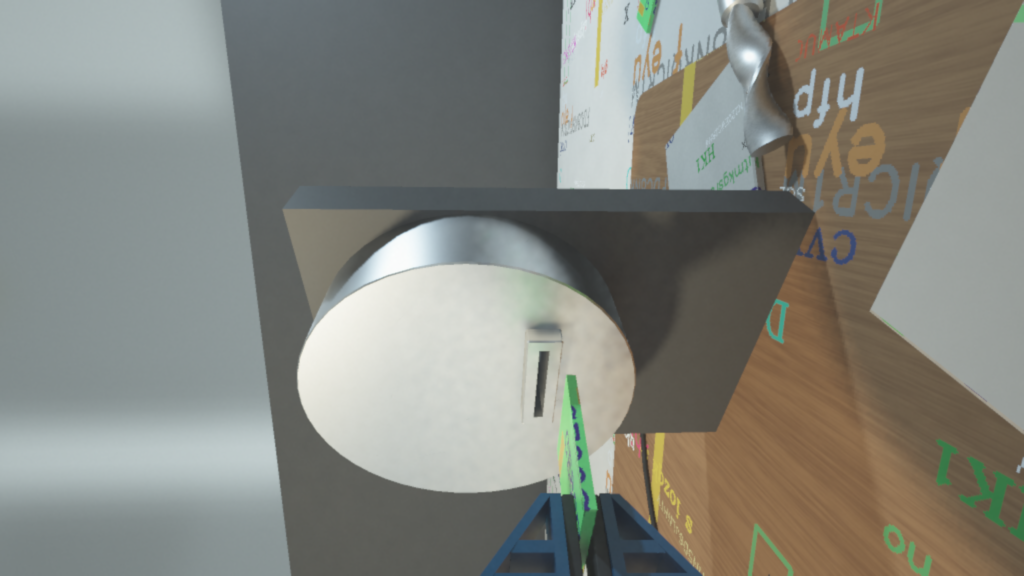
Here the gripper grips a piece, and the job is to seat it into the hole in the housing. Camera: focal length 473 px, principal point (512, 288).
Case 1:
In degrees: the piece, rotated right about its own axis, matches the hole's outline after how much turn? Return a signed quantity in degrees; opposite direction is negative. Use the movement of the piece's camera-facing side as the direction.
0
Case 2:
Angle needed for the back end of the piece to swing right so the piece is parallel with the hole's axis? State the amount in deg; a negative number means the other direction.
2
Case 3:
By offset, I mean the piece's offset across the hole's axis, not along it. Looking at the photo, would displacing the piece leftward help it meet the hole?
Yes
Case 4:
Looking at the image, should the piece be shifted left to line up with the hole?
Yes
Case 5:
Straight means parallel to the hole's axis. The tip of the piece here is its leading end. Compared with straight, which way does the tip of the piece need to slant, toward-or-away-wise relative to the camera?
Toward the camera
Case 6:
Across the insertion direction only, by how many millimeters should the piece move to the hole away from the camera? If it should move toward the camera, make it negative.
+2.8 mm
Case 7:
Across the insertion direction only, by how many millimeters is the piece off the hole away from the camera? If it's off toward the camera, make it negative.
-2.8 mm
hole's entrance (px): (541, 386)
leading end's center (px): (565, 413)
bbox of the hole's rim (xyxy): [533, 351, 549, 417]
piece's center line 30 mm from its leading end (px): (581, 540)
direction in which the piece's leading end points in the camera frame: [0.01, -0.53, 0.85]
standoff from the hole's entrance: 11.7 mm
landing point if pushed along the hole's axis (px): (559, 375)
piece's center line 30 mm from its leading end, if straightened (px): (588, 547)
